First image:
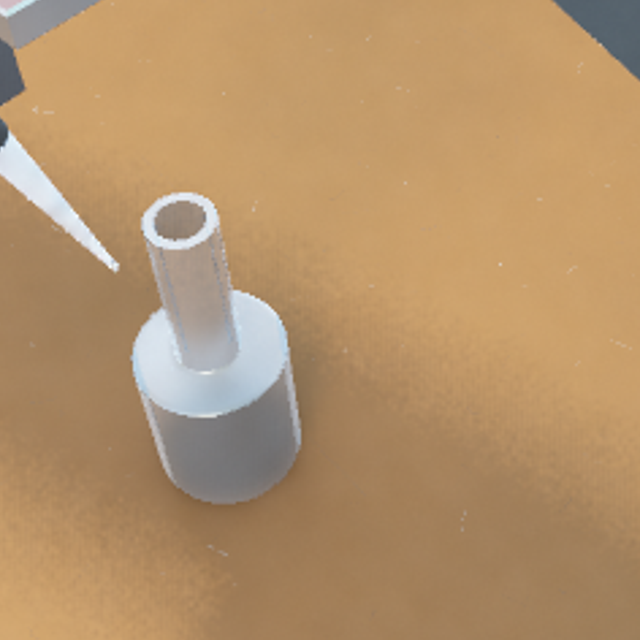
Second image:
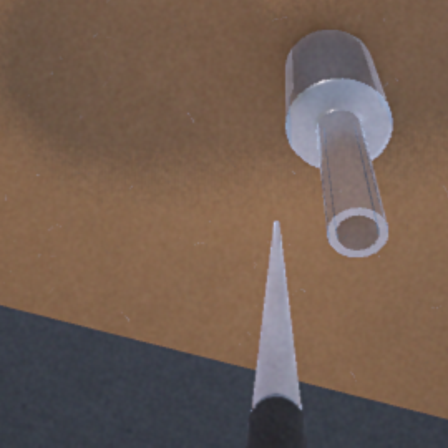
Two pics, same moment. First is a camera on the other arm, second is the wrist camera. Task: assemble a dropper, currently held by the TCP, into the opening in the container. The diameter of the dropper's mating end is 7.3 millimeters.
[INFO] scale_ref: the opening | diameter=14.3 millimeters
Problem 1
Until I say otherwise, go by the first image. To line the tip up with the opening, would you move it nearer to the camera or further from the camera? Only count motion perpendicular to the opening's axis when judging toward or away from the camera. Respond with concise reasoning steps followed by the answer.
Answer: The first image: tip at (116, 269), opening at (179, 220)
The second image: tip at (276, 223), opening at (357, 233)
Let g be the gap along the axis, d the offset away from the first image's camera, and s the offset to the right in the first image
s ≈ -17.7 mm
In the first image it looks -7.4 mm out along the axis: 0.68 g + 0.73 d + 0.03 s = -7.4
In the second image it looks -19.4 mm across the axis (right is positive): 0.77 d - 0.64 s = -19.4
Solving: g = 32.7 mm, d = -39.9 mm
Answer: further
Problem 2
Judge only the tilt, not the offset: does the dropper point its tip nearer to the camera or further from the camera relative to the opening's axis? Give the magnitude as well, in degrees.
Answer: further, 8°
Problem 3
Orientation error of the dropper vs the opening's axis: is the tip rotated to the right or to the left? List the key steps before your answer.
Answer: Tip at (116, 269)
30 mm back along its center line: (53, 204)
If it were straight, that would be at (88, 176)
The difference has a component of 40.3 px to the left
At about 5.02 px/mm, that's 40.3 / 5.02 = 8.0 mm
Its back end leans asin(8.0 / 30) = 15° that way, so its tip points to the right
Answer: right
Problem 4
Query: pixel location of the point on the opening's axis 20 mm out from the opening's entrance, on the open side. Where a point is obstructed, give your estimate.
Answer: (167, 168)
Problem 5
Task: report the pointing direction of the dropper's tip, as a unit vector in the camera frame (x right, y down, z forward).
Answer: [0.27, 0.49, 0.83]
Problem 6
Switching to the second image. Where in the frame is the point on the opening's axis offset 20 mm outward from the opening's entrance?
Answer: (367, 287)
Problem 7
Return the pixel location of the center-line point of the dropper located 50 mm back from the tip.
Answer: (276, 391)
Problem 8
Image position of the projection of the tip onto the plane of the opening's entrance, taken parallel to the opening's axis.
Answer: (277, 141)
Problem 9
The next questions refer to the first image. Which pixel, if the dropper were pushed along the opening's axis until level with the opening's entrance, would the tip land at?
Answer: (142, 354)
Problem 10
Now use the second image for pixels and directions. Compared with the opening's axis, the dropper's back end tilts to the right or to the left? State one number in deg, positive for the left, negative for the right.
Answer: -2
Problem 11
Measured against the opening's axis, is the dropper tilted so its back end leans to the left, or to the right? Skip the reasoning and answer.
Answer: right
